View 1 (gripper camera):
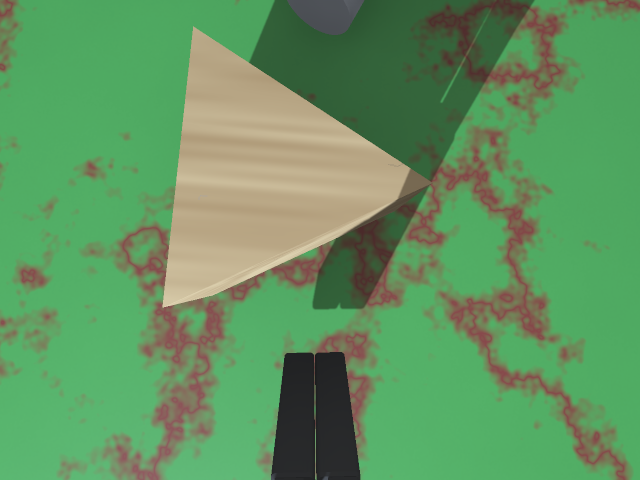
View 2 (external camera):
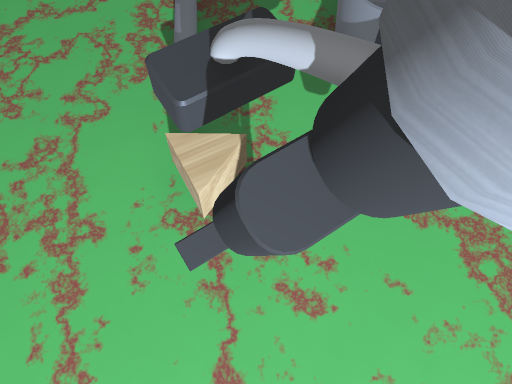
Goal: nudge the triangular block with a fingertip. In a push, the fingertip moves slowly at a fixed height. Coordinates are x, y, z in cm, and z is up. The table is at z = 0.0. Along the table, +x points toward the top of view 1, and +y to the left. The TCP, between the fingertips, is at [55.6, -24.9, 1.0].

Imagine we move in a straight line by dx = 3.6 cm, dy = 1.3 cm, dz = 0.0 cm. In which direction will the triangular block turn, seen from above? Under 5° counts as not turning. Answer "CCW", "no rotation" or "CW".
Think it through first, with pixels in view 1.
The push goes from [314, 363] to [267, 226].
In view 1, it goes mostly up.
The center of mass is at [273, 189]. Projected to the push's height, it's at [276, 196].
The push's line passes left of the center of mass.
Pushing up, left of the center of mass, turns it clockwise.
Answer: CW
